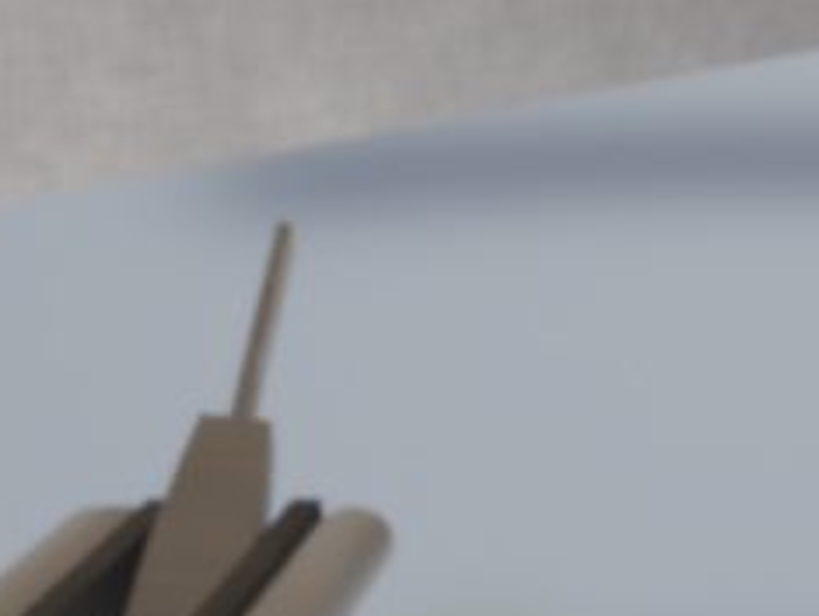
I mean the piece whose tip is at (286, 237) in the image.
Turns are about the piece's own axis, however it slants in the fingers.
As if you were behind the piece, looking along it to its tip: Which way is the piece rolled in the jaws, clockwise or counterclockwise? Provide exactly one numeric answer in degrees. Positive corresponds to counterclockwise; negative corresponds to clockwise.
-14
